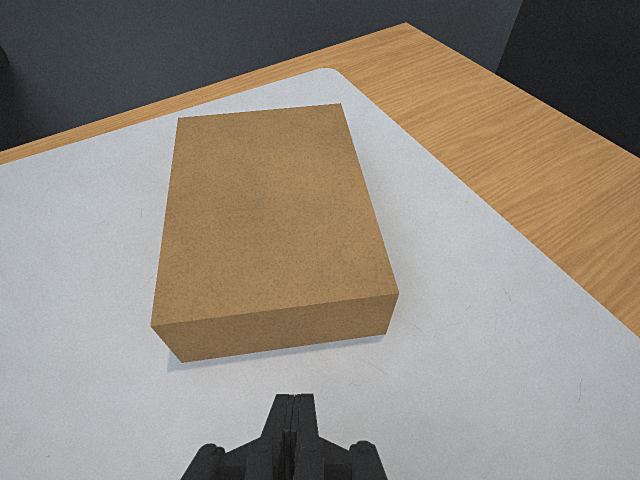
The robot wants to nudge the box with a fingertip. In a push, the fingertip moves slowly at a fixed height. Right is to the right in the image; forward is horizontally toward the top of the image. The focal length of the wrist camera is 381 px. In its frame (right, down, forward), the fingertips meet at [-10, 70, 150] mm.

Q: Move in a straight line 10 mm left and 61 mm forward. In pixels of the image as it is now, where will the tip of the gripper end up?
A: [280, 284]

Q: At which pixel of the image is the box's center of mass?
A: [272, 215]

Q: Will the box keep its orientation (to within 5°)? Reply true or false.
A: true
